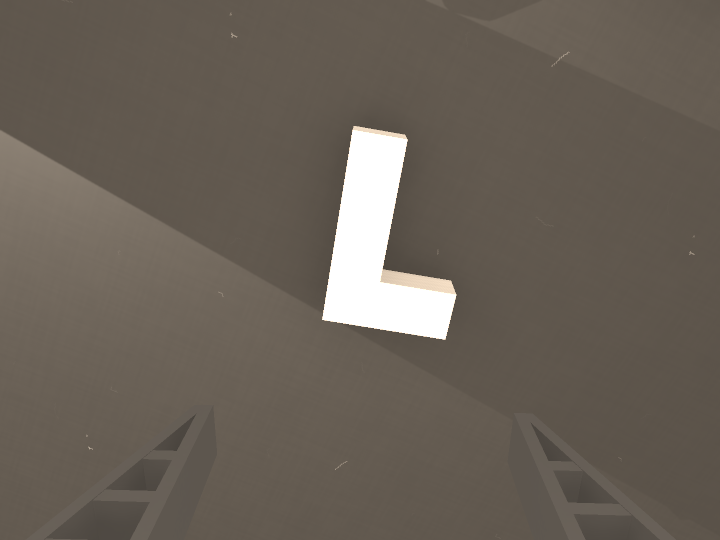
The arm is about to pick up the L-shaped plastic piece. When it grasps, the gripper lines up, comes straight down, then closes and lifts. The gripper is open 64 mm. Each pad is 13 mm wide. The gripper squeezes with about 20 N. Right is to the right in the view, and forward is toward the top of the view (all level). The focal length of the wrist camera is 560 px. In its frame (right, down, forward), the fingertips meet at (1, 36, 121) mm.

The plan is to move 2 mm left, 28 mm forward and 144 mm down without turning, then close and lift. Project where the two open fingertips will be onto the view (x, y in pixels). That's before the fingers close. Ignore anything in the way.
(290, 179) and (435, 182)

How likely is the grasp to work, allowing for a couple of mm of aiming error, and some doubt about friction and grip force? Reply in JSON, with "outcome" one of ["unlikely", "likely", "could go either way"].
{"outcome": "likely"}

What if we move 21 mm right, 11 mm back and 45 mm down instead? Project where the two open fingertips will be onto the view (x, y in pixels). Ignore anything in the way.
(328, 372) and (543, 378)

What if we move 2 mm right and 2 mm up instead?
(221, 436) and (521, 444)

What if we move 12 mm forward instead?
(210, 379) and (515, 387)

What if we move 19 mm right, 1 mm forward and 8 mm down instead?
(305, 407) and (586, 414)
